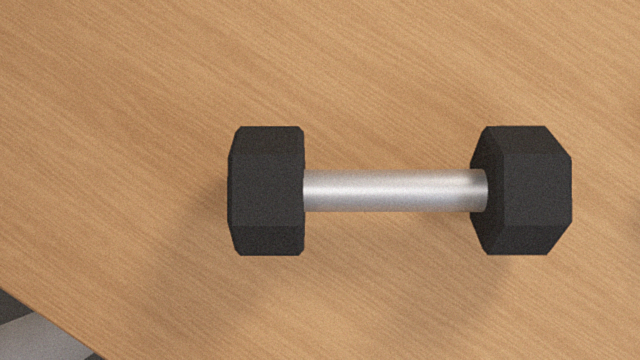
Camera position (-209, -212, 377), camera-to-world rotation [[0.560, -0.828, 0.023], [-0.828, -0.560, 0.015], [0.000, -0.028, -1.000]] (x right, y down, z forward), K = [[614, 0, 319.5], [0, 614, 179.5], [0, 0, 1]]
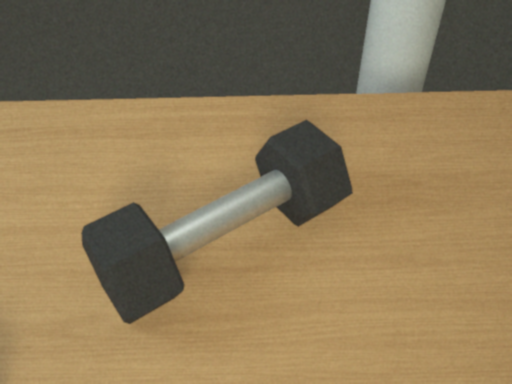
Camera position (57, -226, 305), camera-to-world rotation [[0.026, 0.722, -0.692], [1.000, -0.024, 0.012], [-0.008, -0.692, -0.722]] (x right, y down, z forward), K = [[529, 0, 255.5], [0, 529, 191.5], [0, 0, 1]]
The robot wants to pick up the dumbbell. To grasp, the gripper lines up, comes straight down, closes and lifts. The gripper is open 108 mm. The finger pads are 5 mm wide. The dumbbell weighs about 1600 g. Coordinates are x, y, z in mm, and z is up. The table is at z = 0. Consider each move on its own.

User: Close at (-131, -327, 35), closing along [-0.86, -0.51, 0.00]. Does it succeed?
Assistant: No.

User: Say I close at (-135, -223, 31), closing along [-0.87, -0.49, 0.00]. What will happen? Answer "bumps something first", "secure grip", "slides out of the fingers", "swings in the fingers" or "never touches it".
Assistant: bumps something first
